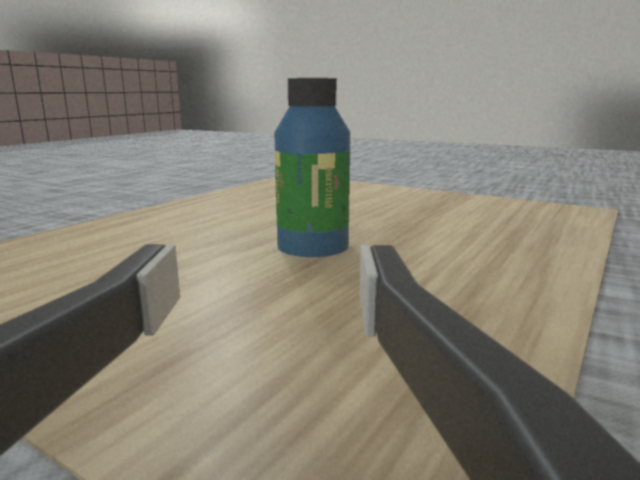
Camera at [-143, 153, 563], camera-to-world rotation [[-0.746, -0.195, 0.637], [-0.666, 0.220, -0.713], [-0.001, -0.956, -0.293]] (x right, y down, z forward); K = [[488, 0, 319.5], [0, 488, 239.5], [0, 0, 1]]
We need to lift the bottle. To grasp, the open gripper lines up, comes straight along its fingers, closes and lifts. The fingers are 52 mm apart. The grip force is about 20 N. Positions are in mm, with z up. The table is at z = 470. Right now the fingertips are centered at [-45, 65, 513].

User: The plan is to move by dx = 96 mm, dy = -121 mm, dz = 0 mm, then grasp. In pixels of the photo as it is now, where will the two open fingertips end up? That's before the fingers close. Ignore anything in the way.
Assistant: [266, 178] and [355, 178]

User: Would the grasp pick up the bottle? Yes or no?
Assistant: Yes
